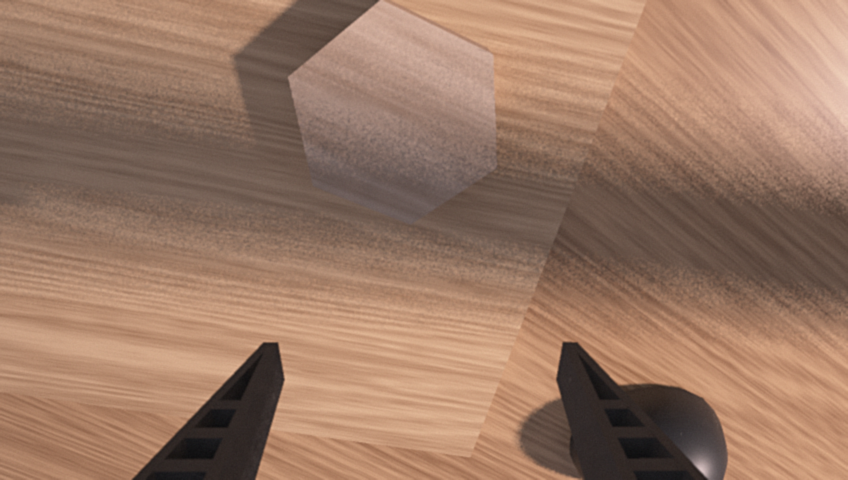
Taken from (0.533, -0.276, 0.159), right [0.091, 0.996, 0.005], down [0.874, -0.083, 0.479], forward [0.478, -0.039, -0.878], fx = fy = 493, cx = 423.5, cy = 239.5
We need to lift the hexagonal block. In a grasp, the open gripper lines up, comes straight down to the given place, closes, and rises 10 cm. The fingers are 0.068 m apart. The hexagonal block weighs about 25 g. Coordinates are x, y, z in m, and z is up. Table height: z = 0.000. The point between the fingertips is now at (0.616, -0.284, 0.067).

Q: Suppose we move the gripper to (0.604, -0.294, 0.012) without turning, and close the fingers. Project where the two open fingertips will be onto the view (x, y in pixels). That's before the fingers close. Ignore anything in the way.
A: (284, 219) and (489, 219)

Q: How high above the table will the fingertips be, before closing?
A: 0.012 m

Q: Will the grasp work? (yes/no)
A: no
